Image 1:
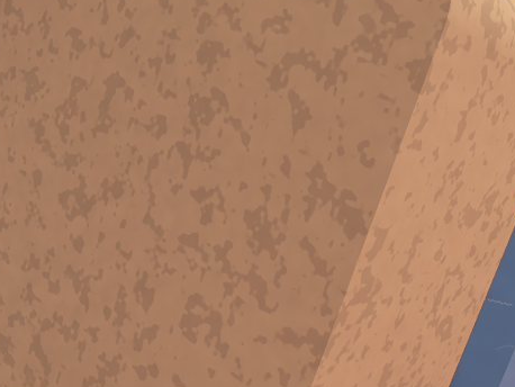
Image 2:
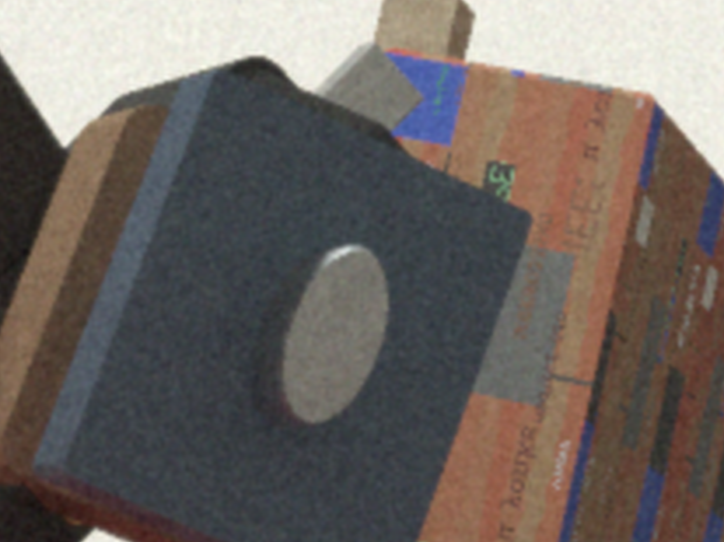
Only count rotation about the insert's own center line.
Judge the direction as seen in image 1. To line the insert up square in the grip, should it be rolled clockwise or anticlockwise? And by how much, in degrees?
Anticlockwise, 24°
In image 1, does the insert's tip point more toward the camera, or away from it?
Away
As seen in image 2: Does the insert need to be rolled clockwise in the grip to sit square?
Yes
